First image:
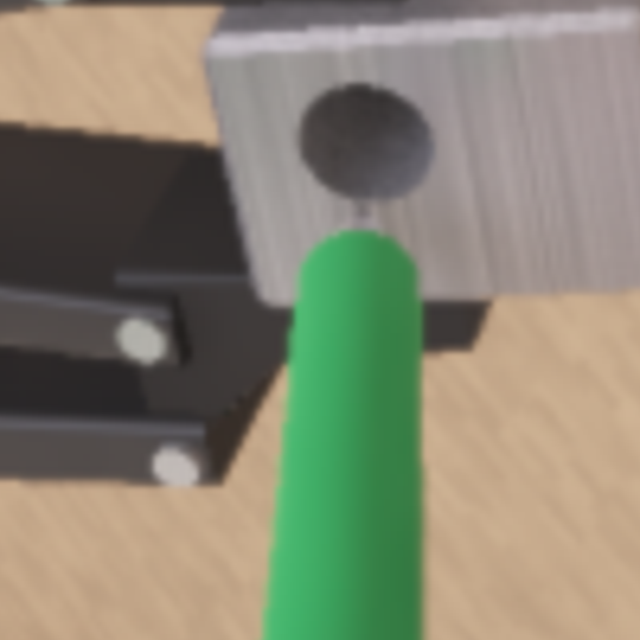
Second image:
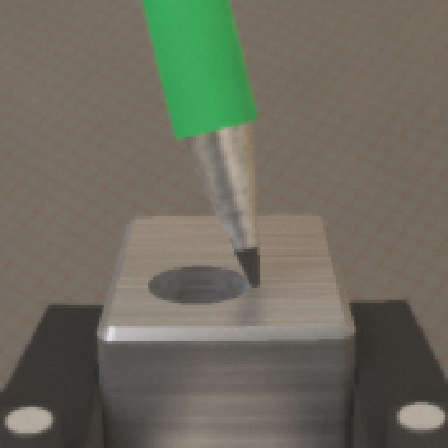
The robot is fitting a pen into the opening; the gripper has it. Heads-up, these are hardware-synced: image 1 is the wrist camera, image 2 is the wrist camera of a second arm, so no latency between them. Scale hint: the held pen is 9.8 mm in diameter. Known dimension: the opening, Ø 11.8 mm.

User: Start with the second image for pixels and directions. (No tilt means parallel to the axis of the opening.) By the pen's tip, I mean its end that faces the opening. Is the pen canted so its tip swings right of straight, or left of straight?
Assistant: Right
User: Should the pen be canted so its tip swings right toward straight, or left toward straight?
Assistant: Left
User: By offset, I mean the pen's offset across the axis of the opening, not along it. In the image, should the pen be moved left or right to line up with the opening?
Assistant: Left
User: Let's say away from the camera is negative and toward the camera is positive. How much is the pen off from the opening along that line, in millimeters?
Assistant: +1.6 mm
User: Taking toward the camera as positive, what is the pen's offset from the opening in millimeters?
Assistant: 1.6 mm
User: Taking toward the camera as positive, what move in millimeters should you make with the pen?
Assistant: -1.6 mm
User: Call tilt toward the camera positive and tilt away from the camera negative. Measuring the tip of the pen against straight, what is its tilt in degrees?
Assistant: +12.8°
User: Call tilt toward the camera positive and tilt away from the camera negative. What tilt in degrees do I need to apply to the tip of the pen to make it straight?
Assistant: -12.8°
